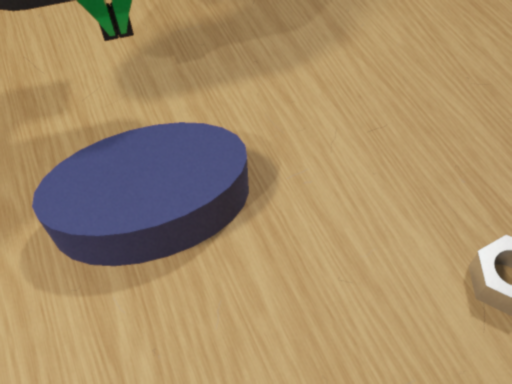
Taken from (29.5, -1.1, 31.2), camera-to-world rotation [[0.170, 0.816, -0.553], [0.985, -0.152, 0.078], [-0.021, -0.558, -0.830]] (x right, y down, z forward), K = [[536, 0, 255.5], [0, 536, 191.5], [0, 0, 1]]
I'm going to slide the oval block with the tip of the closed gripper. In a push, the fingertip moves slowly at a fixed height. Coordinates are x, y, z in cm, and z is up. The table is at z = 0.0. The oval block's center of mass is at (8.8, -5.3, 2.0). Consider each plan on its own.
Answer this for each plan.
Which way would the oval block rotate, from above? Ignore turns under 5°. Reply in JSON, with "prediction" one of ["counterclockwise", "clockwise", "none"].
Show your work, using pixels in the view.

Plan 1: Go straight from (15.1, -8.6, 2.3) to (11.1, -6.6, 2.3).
Center of mass: (148, 192)
Path: (97, 286) to (129, 224)
Looking along the push, its line passes 0.1 cm left of the center of mass.
That leaves almost no lever to turn it.
Answer: {"prediction": "none"}

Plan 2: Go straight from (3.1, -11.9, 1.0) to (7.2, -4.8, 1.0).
Center of mass: (148, 192)
Path: (54, 149) to (157, 181)
Looking along the push, its line passes 1.6 cm left of the center of mass.
Pushing on the left turns it clockwise.
Answer: {"prediction": "clockwise"}
